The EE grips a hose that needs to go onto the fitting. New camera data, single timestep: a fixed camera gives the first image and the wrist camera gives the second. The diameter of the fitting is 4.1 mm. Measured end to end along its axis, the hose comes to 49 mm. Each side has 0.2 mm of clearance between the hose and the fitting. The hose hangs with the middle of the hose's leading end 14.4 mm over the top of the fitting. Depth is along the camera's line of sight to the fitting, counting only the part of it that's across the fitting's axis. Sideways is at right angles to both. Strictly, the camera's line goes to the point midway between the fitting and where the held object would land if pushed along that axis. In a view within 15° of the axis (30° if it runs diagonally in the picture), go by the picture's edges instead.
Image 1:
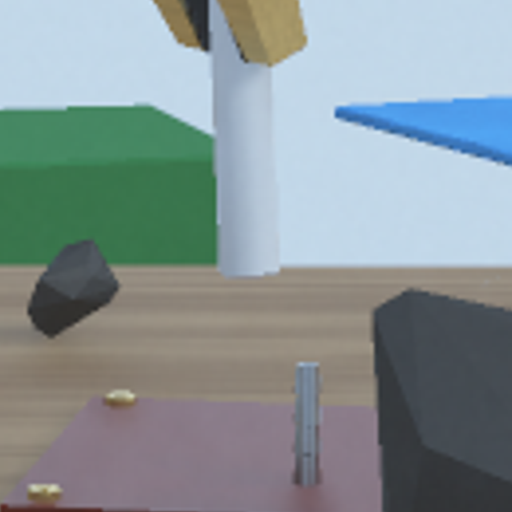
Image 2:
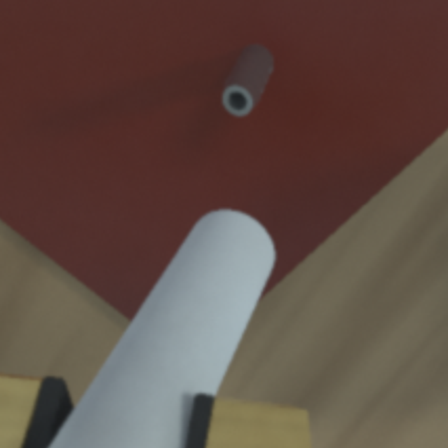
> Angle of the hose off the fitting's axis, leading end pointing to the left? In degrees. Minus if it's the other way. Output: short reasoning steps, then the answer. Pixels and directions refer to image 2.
Leading end at (233, 248)
30 mm back along its center line: (151, 399)
If it were straight, that would be at (179, 400)
The difference has a component of 26.5 px to the left
At about 13.25 px/mm, that's 26.5 / 13.25 = 2.0 mm
Its back end leans asin(2.0 / 30) = 4° that way, so its leading end points to the right
=> -4

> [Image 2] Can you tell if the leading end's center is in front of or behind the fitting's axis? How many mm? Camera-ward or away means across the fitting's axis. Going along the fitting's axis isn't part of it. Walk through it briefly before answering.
Image 2: leading end at (233, 248), fitting at (237, 100)
Image 1: leading end at (249, 274), fitting at (307, 364)
Let g be the gap along the axis, d the offset away from image 2's camera, and s the offset to the right in image 2
s ≈ 5.3 mm
In image 2 it looks 13.4 mm out along the axis: 0.32 g + 0.95 d - 0.07 s = 13.4
In image 1 it looks 12.7 mm out along the axis: 0.98 g - 0.04 d - 0.18 s = 12.7
Solving: g = 14.3 mm, d = 9.7 mm
=> 9.7 mm behind

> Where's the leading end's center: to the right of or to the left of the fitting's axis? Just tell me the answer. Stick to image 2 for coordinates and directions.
right
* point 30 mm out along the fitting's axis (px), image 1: (309, 158)
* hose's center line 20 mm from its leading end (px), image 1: (244, 134)
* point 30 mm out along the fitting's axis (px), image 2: (187, 201)
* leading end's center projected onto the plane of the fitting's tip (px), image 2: (251, 198)
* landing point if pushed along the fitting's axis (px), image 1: (249, 373)

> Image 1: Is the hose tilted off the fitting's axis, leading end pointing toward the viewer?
yes

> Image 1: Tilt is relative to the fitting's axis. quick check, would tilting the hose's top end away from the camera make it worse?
yes
